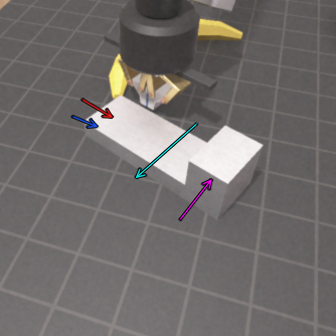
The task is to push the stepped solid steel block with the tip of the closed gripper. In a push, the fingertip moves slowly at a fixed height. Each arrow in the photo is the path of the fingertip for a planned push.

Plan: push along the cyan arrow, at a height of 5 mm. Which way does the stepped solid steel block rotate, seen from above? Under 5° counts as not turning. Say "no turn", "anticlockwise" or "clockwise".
anticlockwise
